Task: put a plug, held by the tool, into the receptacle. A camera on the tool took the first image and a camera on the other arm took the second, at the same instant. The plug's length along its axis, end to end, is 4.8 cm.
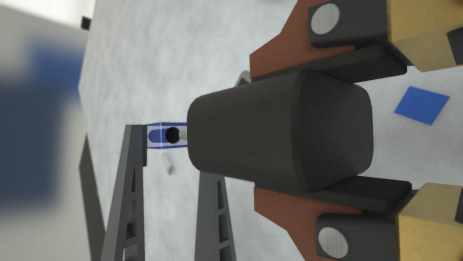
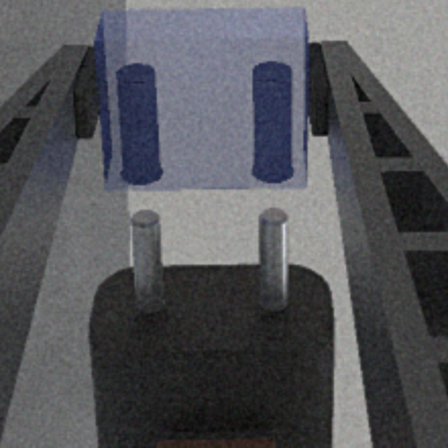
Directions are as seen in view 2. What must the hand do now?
It's lined up and straight, so slide it straight in.
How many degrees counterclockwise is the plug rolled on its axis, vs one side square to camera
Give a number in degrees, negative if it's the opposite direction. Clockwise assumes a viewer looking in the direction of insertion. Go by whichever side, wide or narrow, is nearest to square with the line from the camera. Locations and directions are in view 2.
2.6
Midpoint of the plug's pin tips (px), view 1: (206, 133)
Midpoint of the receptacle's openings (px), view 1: (195, 134)
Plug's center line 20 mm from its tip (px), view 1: (246, 132)
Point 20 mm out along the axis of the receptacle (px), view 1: (229, 132)
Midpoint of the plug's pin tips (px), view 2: (209, 215)
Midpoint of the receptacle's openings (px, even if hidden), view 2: (207, 171)
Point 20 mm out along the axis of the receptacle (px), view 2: (211, 282)
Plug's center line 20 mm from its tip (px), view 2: (212, 323)
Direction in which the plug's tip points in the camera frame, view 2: [-0.01, -0.93, -0.38]
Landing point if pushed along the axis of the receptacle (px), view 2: (207, 171)
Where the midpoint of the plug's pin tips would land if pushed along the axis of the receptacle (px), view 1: (195, 134)
